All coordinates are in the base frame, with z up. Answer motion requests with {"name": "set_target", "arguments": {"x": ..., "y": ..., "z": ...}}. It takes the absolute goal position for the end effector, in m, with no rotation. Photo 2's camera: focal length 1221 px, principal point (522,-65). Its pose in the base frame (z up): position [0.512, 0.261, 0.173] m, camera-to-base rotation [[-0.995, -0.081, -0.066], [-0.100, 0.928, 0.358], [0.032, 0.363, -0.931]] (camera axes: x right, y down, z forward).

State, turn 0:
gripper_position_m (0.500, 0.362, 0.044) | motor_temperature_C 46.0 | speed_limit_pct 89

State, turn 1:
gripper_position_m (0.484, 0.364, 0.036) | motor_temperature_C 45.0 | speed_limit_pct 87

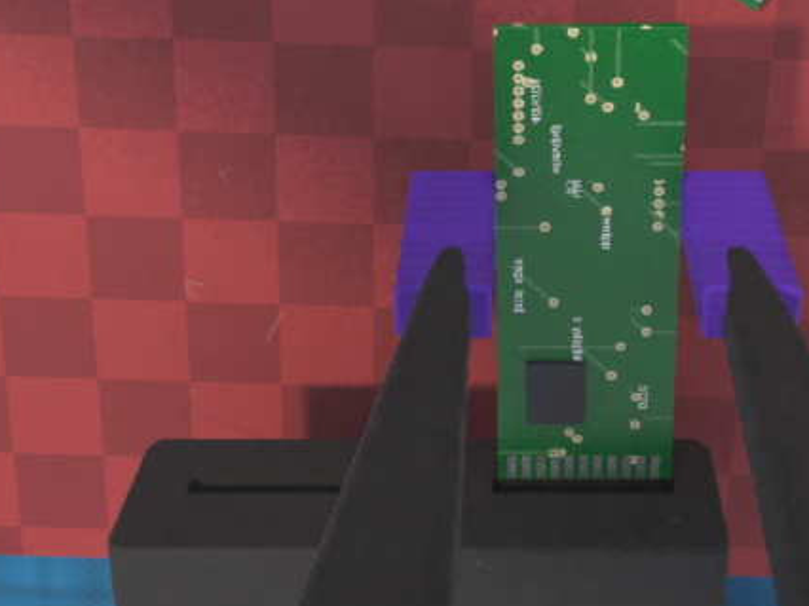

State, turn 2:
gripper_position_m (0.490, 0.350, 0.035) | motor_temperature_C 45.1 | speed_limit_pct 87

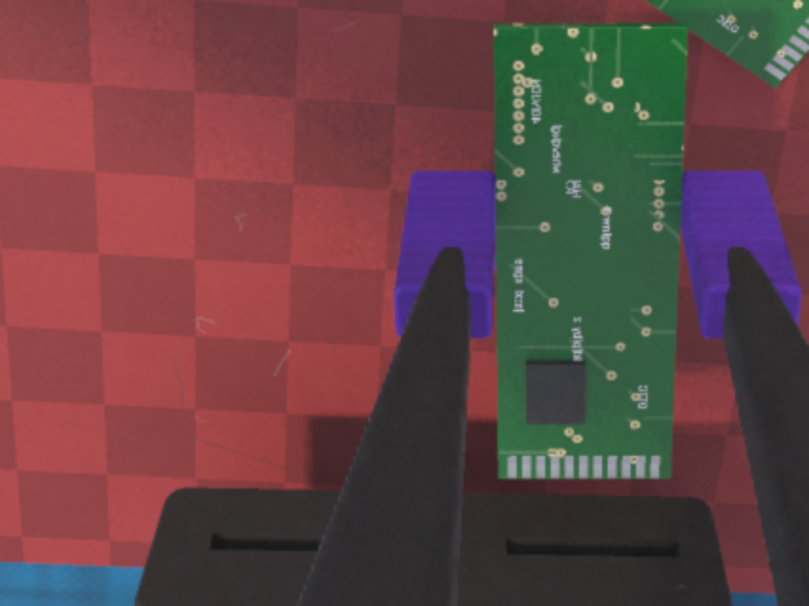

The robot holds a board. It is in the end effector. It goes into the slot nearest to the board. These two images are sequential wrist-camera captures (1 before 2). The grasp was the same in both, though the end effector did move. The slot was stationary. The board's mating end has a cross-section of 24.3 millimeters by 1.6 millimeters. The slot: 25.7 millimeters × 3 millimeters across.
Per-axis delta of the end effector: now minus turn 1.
(0.006, -0.014, -0.001)
